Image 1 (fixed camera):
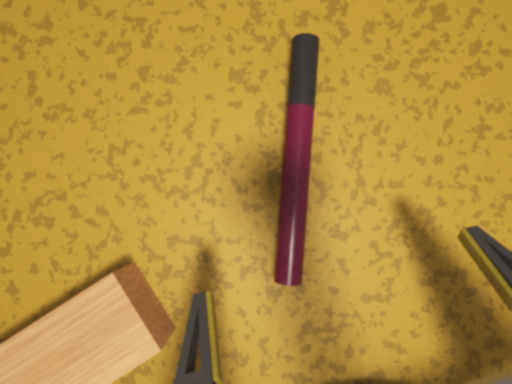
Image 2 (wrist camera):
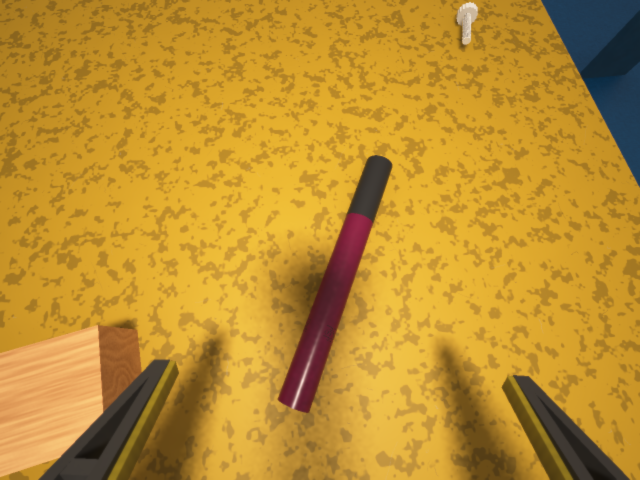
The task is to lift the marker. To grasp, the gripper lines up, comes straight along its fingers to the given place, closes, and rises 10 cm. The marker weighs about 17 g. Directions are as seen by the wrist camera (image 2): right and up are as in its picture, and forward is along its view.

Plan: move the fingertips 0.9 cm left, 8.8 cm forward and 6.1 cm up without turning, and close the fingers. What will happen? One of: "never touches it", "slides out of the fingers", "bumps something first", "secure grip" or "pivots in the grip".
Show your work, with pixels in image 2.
Open fingertips: (232, 200) and (399, 207)
Their height above the table: 0.7 cm
Way in: clear.
The fingers overlap it by 1.7 cm from their tips.
Width at the pads: 1.6 cm
Once gripped, the pads press on it head-on.
Weight: about 17 g
Center of mass: (342, 267)
The pads can hold that.
Answer: secure grip

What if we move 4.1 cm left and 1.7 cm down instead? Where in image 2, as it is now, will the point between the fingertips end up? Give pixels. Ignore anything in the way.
(203, 430)

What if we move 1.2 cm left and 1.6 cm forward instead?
(304, 353)
